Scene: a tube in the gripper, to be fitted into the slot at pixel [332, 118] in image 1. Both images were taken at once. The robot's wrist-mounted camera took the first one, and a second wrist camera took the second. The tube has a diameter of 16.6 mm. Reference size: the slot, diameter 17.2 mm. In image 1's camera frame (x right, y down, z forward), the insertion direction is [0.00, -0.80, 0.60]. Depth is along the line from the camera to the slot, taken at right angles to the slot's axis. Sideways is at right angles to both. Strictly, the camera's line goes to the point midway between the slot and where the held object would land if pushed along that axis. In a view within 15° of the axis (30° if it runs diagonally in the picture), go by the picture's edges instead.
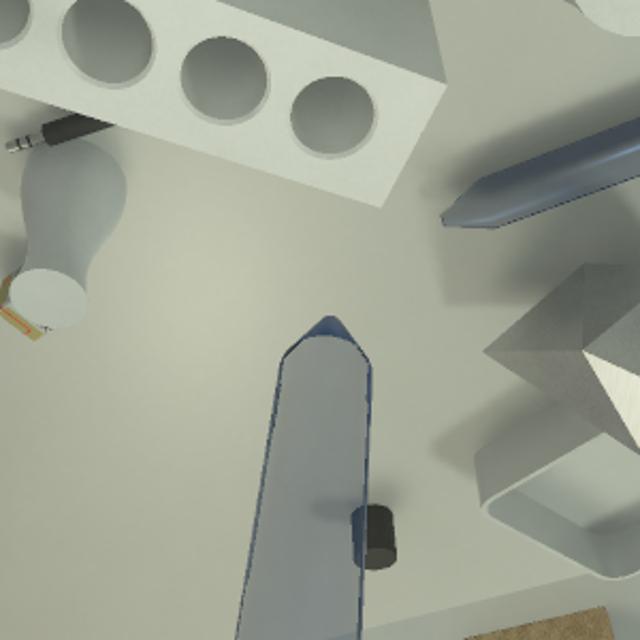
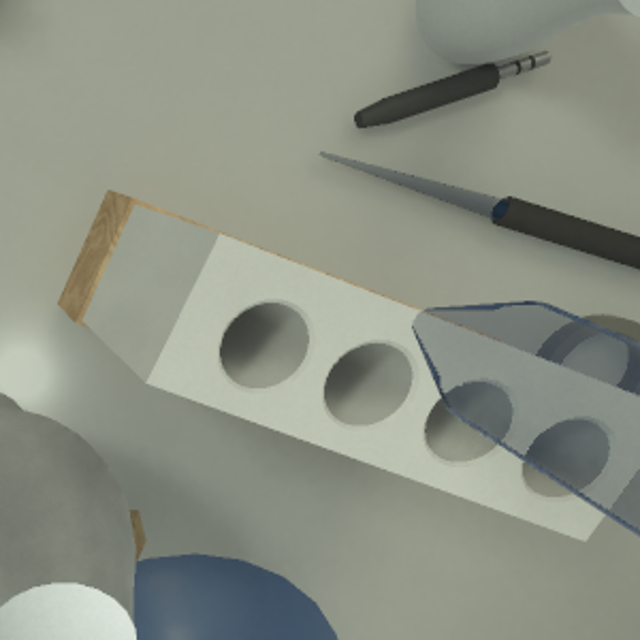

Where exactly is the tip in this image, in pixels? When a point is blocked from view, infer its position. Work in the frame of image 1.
(330, 324)
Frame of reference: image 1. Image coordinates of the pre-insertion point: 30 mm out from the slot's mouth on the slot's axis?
(338, 209)
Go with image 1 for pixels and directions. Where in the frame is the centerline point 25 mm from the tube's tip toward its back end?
(321, 411)
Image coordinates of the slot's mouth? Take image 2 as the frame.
(266, 347)
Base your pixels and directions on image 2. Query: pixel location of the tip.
(426, 322)
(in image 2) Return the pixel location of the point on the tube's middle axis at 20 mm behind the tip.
(536, 381)
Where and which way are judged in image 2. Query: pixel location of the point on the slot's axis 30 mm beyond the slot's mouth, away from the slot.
(344, 394)
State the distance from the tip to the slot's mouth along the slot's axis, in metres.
0.0444 m
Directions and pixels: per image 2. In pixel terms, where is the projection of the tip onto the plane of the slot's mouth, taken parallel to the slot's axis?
(285, 269)
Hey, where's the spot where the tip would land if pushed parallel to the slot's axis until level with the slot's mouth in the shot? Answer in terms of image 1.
(323, 182)
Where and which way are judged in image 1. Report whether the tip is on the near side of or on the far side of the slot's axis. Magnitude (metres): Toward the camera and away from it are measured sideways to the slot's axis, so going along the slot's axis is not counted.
Far side, 0.0149 m
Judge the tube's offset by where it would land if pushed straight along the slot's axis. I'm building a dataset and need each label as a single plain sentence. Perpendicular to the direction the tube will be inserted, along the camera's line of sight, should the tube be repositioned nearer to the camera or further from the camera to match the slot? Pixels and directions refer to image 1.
It should be repositioned nearer to the camera.
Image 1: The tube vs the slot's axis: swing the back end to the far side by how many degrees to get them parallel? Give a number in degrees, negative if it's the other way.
8
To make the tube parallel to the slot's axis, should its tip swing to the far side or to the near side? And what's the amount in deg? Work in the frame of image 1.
Near side, 8 degrees
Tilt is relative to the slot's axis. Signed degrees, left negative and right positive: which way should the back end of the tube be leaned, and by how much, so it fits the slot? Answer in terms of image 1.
+5°
